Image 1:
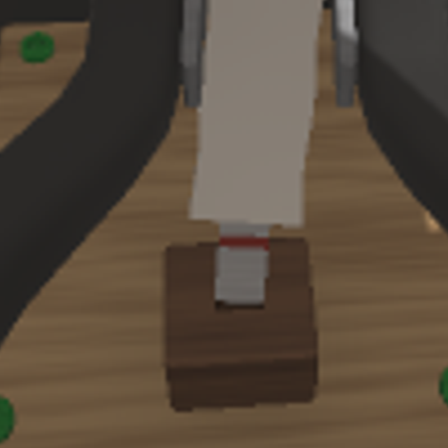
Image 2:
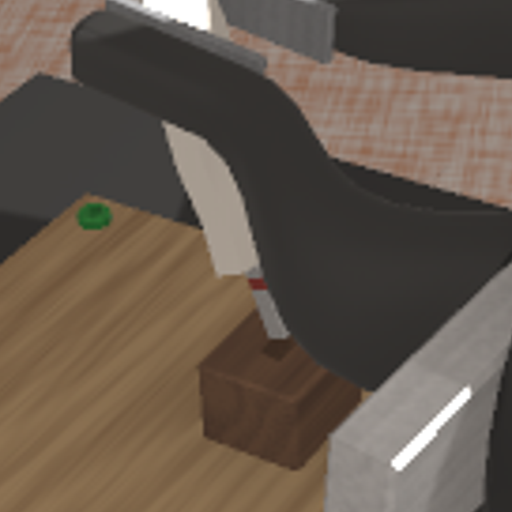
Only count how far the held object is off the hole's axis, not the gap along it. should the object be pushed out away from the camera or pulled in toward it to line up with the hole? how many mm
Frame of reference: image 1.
pushed out away from the camera, 1 mm
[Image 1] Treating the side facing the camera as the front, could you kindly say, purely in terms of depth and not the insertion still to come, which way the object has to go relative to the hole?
Toward the back
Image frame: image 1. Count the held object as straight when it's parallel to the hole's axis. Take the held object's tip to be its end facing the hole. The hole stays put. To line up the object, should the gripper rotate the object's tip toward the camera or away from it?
Rotate the tip 25° away from the camera.
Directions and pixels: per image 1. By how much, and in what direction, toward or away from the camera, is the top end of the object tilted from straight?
25° away from the camera
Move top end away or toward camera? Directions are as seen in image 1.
toward
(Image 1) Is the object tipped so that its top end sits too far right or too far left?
right
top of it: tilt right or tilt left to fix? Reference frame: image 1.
left
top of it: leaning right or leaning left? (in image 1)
right
